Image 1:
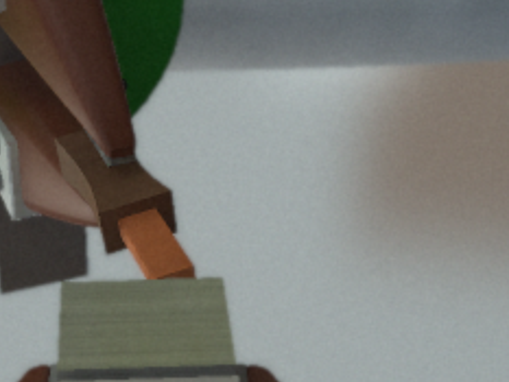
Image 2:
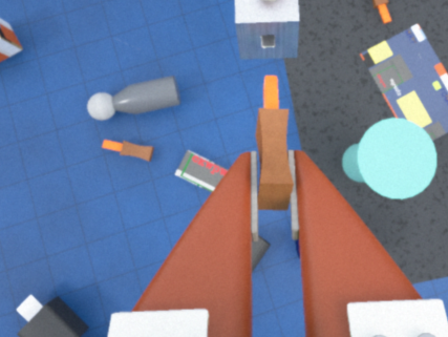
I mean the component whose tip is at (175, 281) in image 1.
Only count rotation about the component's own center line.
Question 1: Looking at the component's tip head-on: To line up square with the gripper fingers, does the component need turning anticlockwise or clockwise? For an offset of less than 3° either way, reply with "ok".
clockwise
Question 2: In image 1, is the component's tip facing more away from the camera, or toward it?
toward
